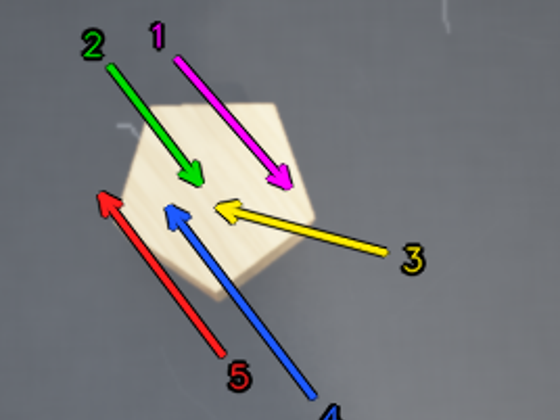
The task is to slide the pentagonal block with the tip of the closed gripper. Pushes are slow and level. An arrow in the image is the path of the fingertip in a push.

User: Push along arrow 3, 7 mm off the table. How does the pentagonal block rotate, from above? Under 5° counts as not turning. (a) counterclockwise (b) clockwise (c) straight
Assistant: c
